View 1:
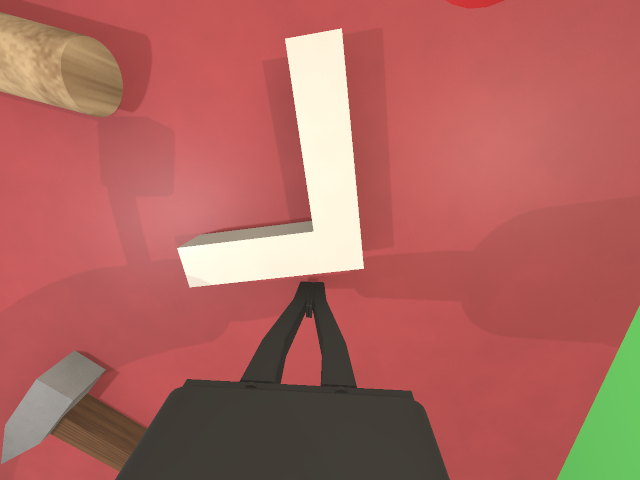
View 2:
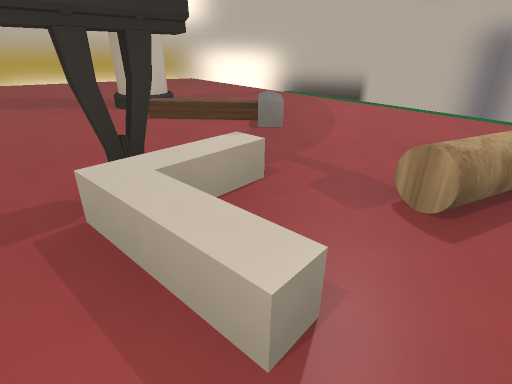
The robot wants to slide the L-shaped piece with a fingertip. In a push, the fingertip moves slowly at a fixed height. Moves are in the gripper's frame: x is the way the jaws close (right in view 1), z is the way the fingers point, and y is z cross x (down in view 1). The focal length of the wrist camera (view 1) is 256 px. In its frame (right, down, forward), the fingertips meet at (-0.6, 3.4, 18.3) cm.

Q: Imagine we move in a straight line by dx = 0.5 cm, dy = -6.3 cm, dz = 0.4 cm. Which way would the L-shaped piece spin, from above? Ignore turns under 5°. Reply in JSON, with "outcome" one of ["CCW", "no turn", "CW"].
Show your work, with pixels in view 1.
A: The push goes from (312, 287) to (320, 200).
In view 1, it goes mostly up.
The center of mass is at (297, 204).
The push's line passes right of the center of mass.
Pushing up, right of the center of mass, turns it counterclockwise.
Answer: {"outcome": "CCW"}
